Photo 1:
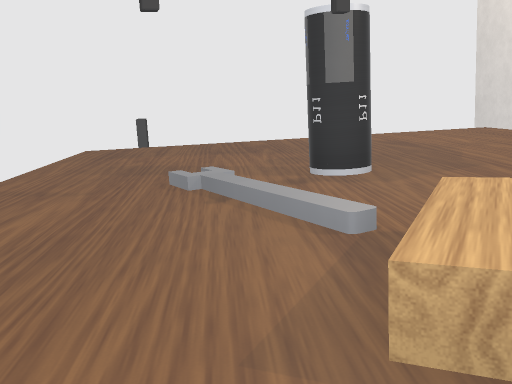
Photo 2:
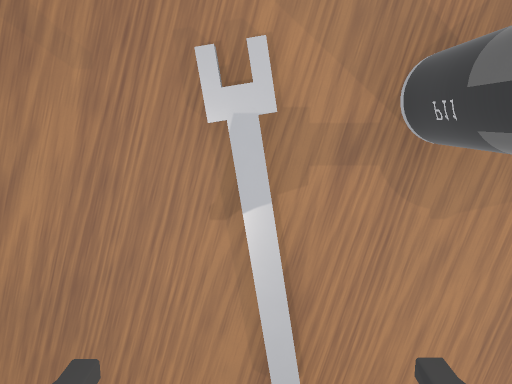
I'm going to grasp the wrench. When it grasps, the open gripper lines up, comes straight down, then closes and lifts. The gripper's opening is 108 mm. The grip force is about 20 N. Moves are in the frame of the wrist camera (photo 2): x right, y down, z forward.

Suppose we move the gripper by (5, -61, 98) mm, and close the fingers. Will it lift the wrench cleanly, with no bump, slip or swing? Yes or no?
Yes

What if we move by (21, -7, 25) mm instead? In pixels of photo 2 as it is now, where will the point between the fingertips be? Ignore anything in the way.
(309, 323)

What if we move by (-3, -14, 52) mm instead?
(249, 289)

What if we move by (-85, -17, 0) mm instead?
(10, 319)

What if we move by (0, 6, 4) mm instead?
(257, 380)
